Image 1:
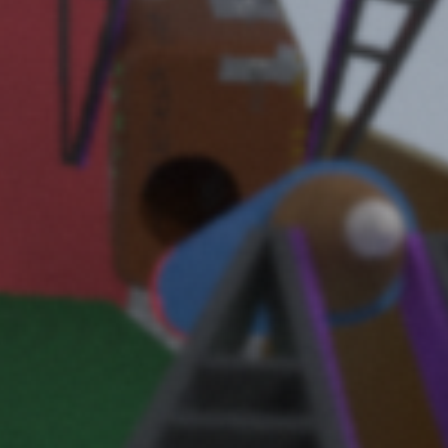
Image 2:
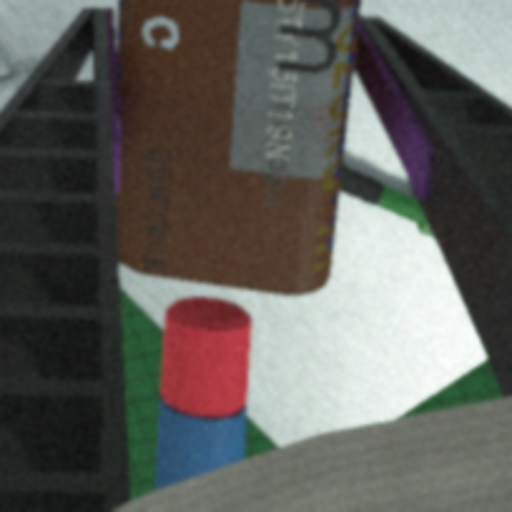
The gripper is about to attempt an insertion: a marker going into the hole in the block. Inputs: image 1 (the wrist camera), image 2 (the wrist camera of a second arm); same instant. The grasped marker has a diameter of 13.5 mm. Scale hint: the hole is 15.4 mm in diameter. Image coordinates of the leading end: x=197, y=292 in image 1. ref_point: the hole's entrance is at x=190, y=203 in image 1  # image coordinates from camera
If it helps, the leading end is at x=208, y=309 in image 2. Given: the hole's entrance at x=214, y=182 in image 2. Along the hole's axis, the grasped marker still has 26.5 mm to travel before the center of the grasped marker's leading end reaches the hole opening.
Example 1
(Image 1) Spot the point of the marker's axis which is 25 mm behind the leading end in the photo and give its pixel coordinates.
x=216, y=285

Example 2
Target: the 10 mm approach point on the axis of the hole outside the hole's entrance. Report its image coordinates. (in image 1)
x=193, y=223

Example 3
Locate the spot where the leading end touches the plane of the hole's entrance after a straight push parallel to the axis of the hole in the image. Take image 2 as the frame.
x=218, y=164

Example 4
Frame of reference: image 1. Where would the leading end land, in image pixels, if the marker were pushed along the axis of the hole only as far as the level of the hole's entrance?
x=189, y=234

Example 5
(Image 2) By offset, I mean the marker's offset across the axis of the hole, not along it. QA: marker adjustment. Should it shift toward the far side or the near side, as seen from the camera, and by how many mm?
Near side, 4.8 mm

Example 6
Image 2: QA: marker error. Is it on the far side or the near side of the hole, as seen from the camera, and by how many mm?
Far side, 4.8 mm

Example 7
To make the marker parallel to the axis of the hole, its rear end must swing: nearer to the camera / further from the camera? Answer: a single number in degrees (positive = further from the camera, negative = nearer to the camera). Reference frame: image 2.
+21.0

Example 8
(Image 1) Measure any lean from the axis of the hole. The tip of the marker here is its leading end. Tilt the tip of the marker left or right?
Right

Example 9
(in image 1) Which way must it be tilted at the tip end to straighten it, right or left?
right
